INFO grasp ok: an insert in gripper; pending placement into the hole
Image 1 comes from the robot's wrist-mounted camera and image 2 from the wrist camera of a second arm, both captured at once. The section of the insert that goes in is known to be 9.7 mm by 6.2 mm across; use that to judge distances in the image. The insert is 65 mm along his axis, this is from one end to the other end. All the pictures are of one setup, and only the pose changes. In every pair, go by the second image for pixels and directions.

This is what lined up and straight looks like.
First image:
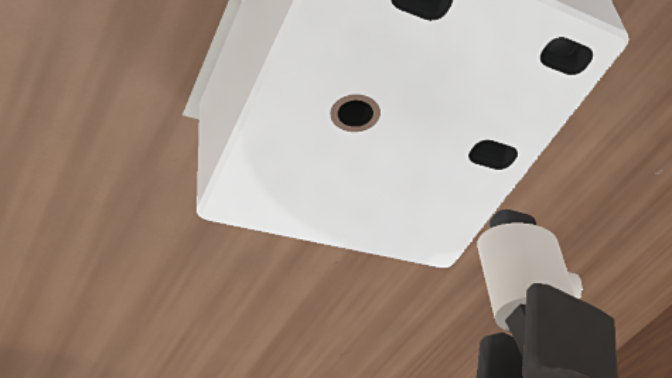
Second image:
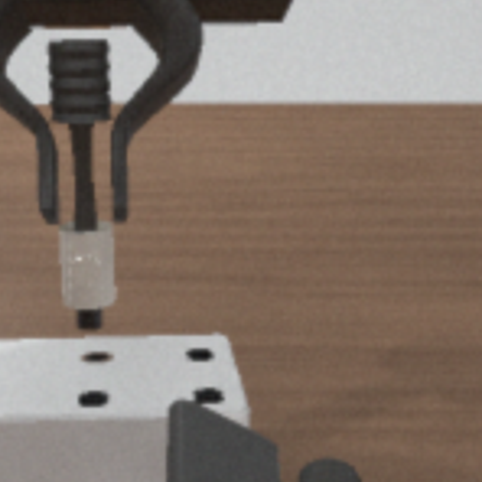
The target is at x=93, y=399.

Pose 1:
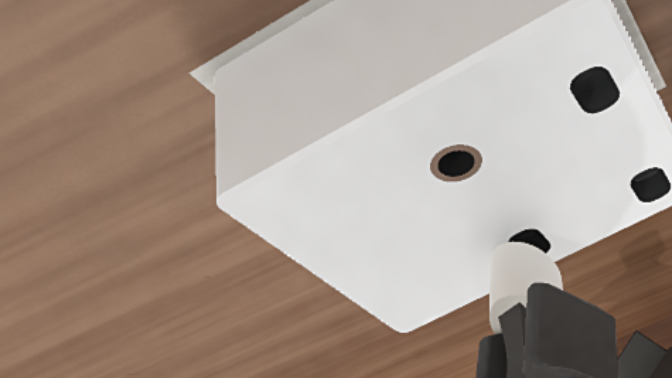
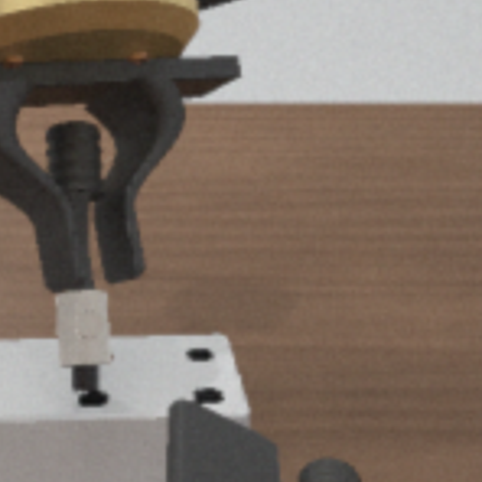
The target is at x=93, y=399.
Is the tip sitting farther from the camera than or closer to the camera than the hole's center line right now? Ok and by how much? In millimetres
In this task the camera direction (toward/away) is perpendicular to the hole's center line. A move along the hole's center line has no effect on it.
farther, 0.2 mm

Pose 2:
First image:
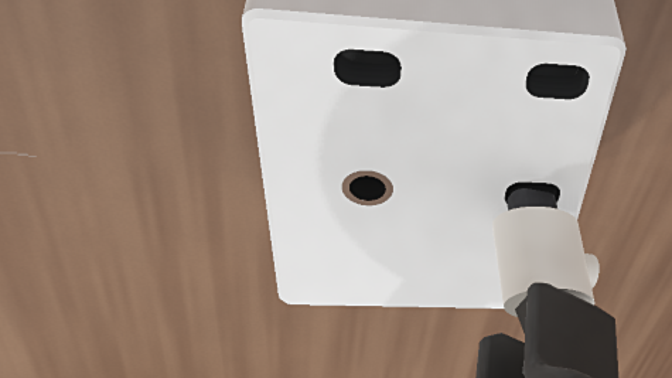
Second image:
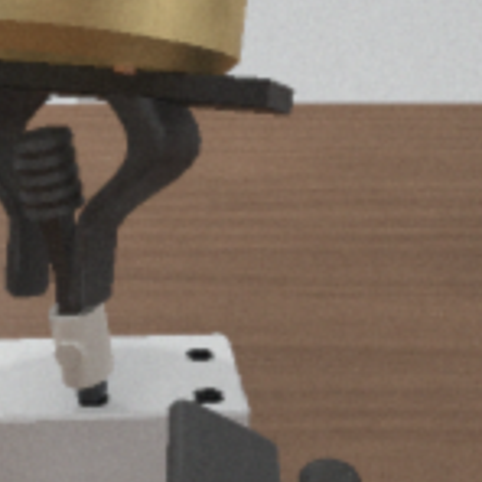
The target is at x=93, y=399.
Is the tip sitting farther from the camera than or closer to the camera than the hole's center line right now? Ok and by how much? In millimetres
farther, 0.4 mm

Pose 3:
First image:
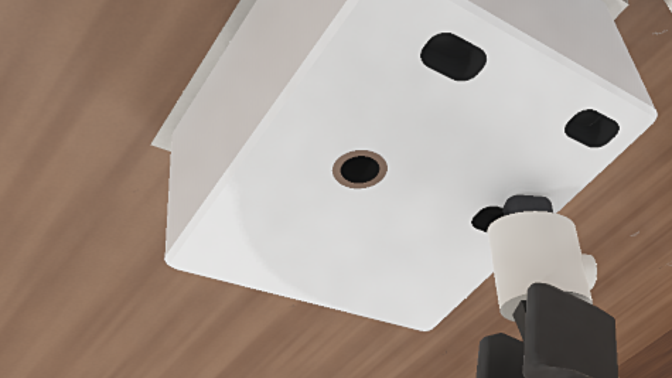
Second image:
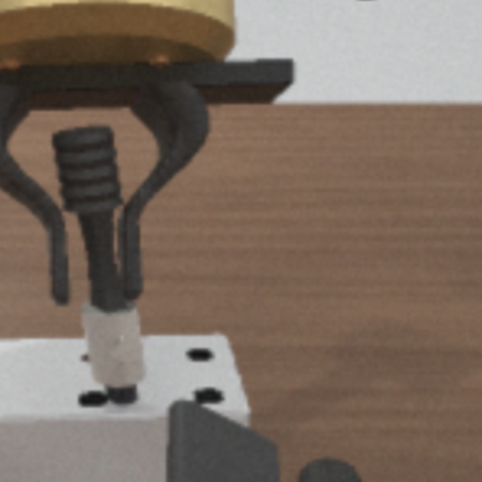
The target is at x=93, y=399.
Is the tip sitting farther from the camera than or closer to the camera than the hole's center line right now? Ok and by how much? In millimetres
closer, 2.0 mm

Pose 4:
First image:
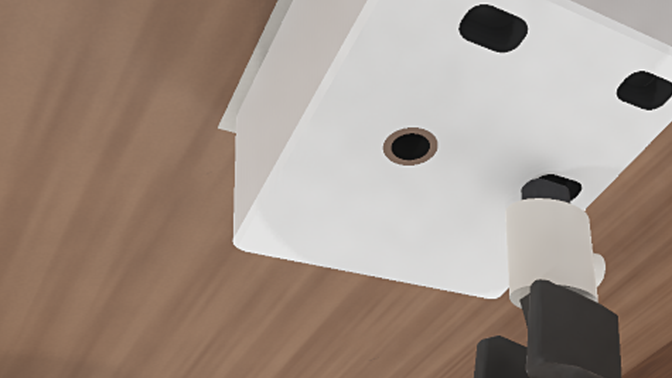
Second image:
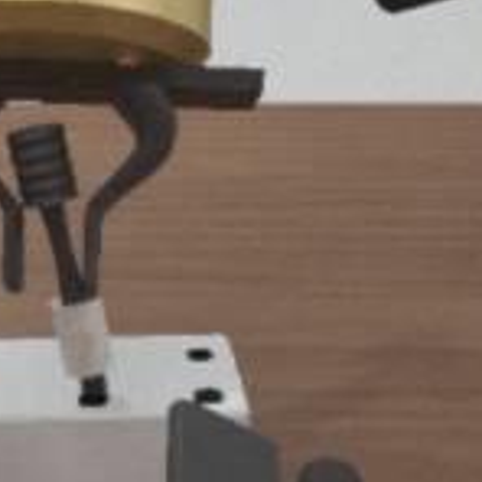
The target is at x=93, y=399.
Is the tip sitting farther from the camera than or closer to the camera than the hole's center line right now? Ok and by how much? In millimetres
farther, 3.1 mm

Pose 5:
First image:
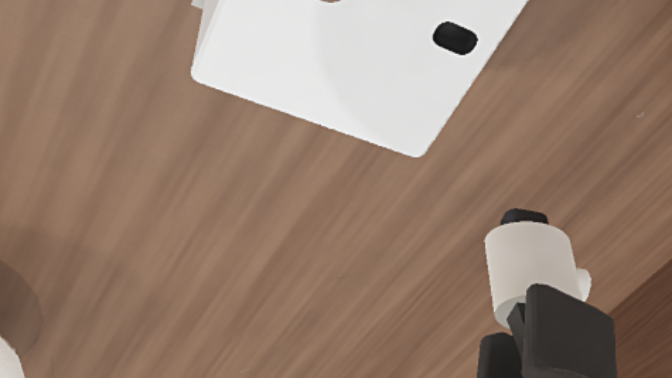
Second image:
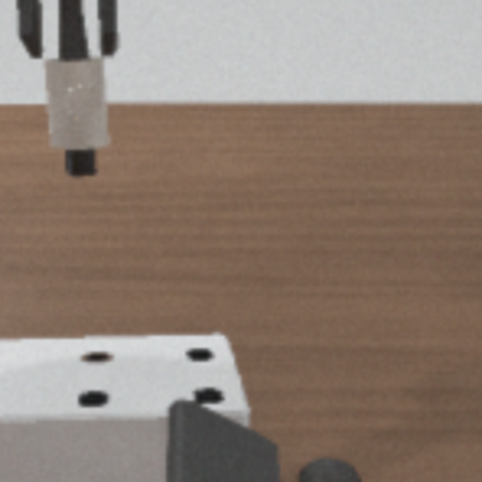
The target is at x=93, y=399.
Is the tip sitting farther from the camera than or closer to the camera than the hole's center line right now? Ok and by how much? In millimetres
closer, 10.3 mm
